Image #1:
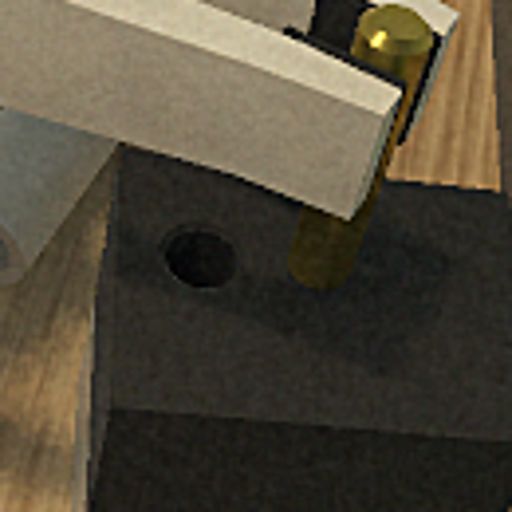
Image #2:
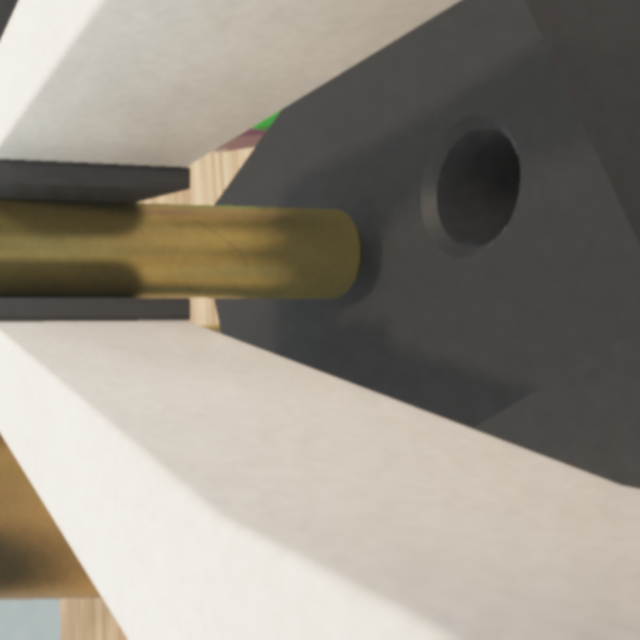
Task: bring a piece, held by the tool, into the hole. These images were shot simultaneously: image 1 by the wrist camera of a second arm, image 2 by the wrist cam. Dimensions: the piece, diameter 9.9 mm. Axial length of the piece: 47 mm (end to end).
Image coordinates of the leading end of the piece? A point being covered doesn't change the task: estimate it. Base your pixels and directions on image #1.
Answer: (316, 271)
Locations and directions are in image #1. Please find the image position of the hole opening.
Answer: (202, 254)
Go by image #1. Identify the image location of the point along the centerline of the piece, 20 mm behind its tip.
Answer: (347, 177)
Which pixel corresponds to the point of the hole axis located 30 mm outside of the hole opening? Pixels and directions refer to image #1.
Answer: (238, 114)
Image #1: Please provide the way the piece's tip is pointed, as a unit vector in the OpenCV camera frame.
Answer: [-0.16, 0.60, 0.78]
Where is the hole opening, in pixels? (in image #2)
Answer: (466, 186)
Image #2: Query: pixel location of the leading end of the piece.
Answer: (343, 253)
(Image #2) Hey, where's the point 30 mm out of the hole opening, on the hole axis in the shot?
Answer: (175, 161)
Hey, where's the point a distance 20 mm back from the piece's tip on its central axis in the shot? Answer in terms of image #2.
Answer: (178, 251)
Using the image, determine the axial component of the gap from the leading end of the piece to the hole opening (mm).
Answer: 2.4
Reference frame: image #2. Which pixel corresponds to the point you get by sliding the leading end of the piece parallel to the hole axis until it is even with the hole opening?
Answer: (361, 255)
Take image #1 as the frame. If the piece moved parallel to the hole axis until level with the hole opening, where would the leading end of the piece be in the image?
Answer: (313, 281)
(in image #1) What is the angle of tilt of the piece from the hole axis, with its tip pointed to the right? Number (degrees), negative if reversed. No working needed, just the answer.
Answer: 0.9
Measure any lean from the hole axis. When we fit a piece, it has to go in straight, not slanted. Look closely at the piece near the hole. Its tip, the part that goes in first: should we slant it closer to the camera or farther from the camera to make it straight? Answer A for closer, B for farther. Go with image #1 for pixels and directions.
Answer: B
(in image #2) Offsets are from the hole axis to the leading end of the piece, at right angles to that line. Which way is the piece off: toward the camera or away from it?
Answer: Away from the camera, 15.8 mm.
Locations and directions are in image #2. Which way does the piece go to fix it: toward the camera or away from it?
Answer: Toward the camera, 15.8 mm.
